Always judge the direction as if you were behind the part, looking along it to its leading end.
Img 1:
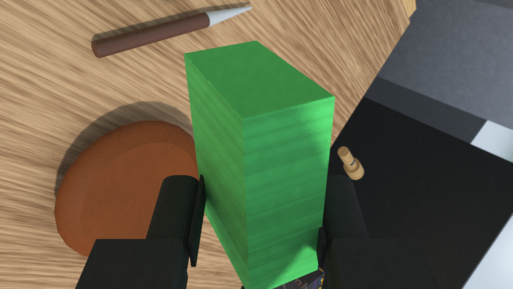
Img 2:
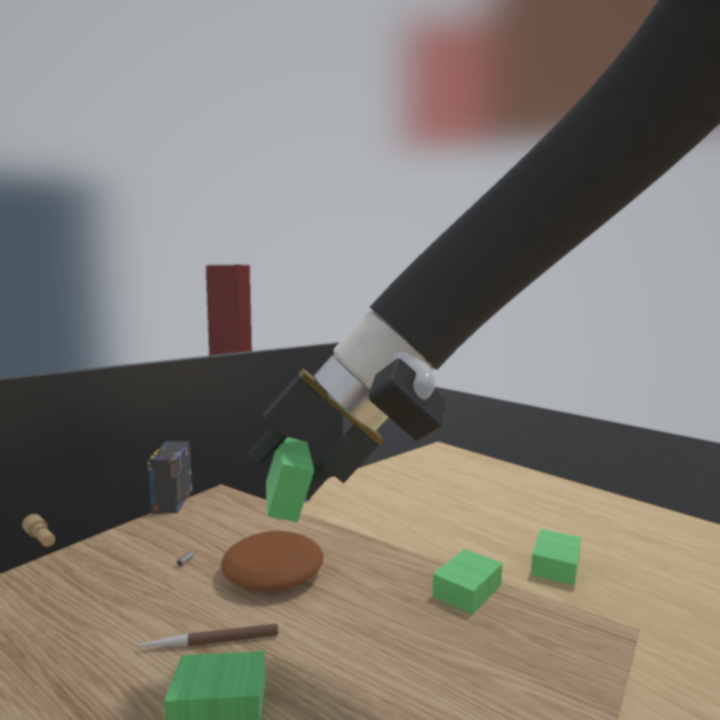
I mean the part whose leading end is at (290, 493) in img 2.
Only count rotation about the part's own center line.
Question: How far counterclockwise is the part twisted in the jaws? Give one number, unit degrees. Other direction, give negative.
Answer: -25
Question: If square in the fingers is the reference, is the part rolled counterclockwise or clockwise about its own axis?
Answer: Clockwise
